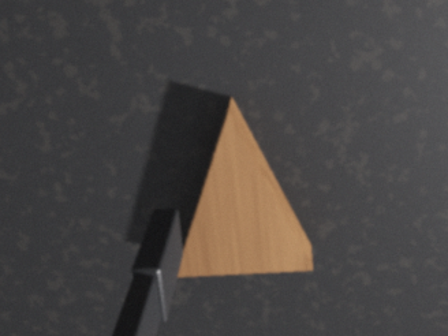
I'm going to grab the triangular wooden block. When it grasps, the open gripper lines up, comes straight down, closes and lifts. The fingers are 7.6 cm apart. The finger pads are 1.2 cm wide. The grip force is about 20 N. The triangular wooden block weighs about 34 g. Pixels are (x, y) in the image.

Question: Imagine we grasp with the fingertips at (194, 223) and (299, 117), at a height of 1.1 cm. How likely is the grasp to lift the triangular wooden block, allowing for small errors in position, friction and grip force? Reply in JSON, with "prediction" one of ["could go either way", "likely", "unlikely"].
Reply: {"prediction": "unlikely"}
